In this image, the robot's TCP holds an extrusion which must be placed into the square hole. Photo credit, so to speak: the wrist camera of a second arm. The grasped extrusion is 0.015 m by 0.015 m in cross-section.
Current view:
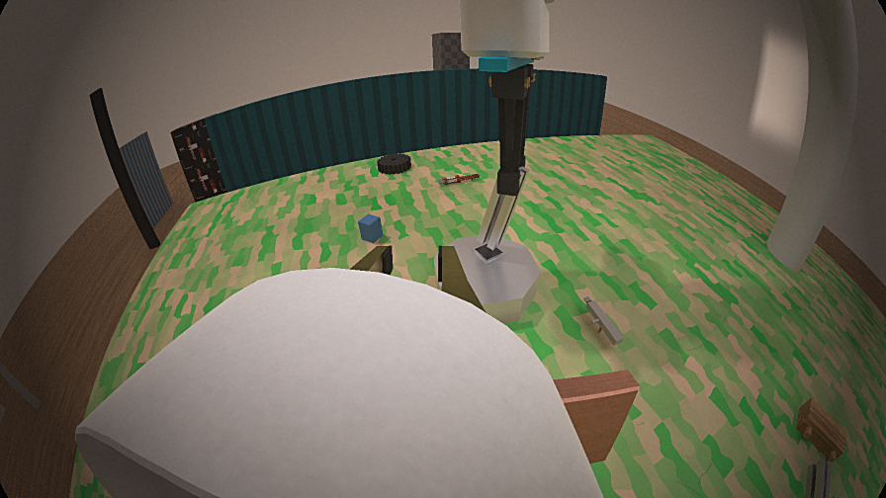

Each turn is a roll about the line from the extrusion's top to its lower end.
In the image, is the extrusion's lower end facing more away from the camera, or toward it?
Away

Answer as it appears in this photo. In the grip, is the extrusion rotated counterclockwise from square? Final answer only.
No
